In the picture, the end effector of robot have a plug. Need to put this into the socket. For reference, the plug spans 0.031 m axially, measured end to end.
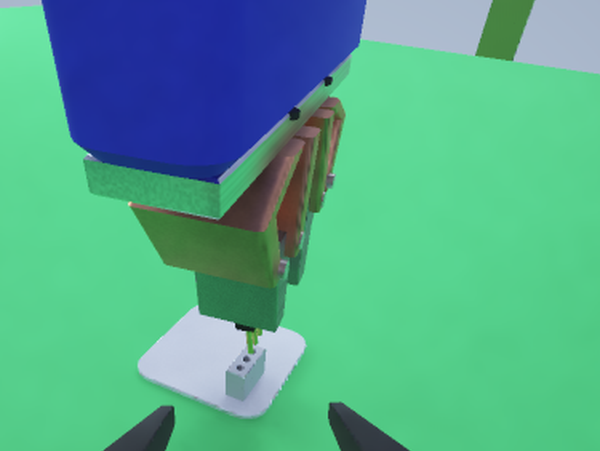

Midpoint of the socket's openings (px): [246, 359]
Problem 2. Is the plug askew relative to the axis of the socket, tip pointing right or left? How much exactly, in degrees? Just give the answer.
Right, 7°
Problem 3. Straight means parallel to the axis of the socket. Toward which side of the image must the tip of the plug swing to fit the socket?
Left
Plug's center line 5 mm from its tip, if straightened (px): [256, 332]
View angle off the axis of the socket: 47°
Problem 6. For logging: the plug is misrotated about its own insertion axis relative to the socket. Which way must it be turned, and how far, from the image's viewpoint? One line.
clockwise 8 degrees
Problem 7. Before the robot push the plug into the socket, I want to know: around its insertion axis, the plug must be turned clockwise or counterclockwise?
Clockwise
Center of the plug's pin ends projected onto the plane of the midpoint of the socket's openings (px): [254, 361]
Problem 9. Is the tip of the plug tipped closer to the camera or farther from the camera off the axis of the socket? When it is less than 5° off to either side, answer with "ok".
ok
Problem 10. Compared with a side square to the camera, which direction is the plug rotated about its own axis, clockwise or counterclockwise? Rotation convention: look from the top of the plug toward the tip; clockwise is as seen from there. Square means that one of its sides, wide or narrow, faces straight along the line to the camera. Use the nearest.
Clockwise
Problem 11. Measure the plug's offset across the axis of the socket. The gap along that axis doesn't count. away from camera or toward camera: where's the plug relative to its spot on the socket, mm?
toward camera, 1.3 mm
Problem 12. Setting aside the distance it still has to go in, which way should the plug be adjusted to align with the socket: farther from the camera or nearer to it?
Farther
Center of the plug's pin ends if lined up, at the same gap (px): [247, 340]
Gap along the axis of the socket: 9.0 mm
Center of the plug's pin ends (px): [255, 343]
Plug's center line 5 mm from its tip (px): [254, 332]
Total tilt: 7°
